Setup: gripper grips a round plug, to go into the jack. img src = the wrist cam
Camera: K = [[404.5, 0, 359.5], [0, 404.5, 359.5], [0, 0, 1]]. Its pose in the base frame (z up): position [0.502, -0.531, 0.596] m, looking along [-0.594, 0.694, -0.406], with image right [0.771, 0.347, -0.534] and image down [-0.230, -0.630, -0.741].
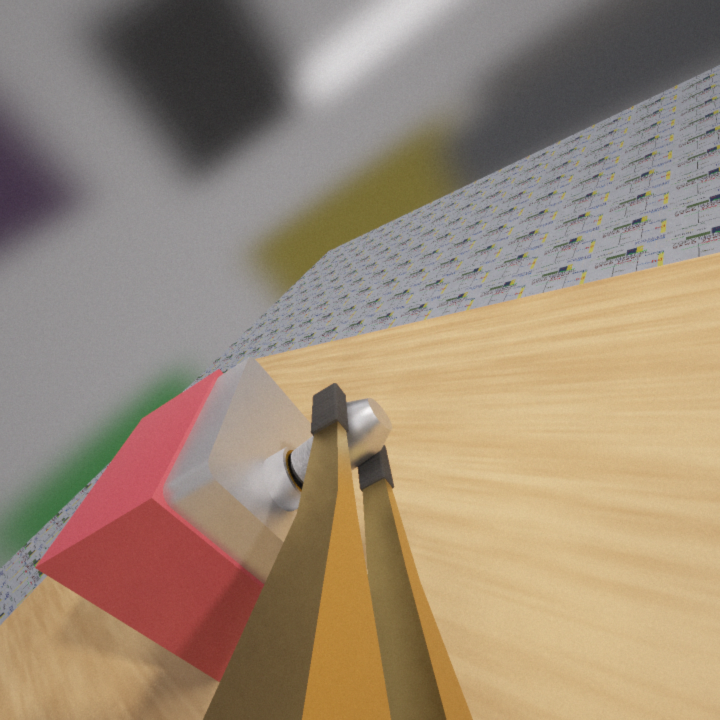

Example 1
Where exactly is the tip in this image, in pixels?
(301, 471)

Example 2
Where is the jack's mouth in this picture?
(300, 472)

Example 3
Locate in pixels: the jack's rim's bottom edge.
(311, 492)

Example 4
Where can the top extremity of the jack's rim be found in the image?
(290, 452)

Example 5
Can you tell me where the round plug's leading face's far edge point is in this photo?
(308, 467)

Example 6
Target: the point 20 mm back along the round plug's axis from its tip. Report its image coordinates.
(346, 438)

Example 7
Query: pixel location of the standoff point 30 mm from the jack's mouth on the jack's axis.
(375, 430)

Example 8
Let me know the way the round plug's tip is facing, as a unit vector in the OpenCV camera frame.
[-0.76, 0.60, 0.23]

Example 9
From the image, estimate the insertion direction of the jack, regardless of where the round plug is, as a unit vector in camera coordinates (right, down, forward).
[-0.84, 0.51, 0.18]

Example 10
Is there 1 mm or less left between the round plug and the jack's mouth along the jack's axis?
yes

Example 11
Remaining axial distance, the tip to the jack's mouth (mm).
0.8 mm

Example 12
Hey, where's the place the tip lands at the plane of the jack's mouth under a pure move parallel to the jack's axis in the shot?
(299, 472)

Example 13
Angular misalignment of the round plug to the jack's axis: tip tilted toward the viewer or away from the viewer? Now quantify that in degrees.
4° away

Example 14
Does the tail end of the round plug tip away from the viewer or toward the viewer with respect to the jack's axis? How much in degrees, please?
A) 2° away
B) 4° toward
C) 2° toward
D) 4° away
B

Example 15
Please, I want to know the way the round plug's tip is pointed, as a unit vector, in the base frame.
[-0.86, -0.49, -0.13]

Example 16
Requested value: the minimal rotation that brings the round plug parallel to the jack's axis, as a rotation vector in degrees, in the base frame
[-4, 7, 0]

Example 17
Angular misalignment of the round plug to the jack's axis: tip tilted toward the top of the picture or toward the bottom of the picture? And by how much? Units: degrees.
6° down

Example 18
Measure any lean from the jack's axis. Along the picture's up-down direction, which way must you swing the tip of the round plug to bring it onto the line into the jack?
Upward

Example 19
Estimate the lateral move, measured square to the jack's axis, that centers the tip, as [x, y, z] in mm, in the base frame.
[-0.3, 0.5, -0.6]
